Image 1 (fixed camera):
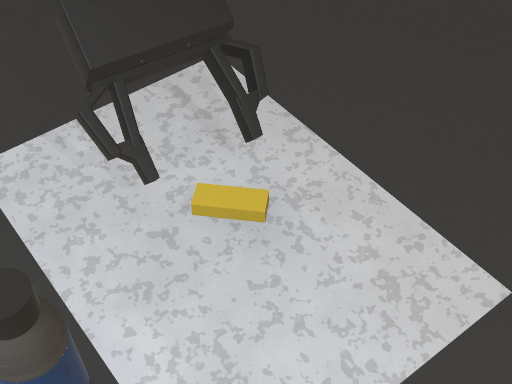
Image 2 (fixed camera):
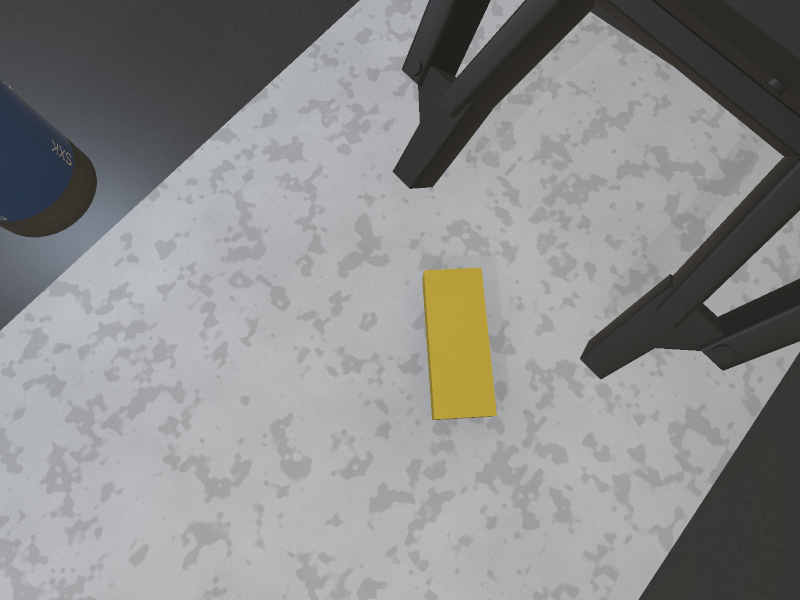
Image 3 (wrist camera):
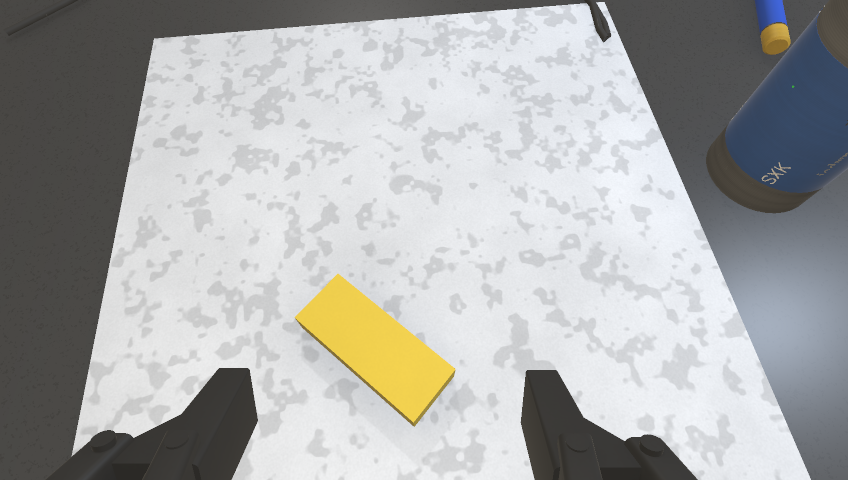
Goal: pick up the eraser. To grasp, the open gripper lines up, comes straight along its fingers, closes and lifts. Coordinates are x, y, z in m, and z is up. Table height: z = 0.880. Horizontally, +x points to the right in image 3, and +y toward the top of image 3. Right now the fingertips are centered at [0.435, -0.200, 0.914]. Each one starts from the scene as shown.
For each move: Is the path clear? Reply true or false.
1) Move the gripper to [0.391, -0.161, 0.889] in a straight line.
false
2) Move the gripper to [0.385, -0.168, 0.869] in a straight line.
false
